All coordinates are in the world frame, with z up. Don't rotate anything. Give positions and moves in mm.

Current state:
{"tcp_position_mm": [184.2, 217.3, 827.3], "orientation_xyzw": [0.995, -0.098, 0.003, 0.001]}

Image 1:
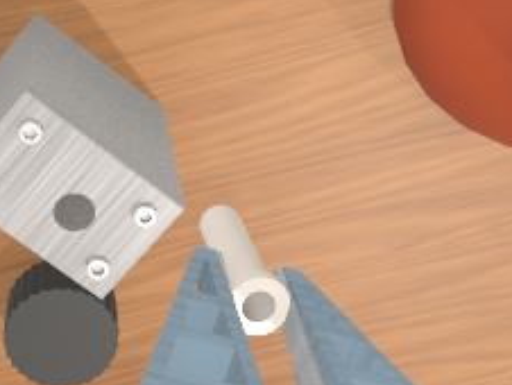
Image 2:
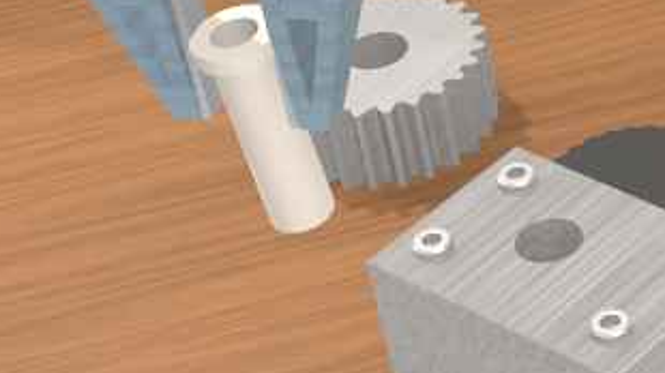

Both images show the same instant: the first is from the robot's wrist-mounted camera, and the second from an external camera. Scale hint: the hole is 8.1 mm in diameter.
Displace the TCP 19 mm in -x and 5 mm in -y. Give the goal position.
[165.2, 212.3, 827.3]
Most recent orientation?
[0.995, -0.098, 0.003, 0.001]
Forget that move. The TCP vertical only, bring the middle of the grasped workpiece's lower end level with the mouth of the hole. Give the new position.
[184.2, 217.3, 817.1]
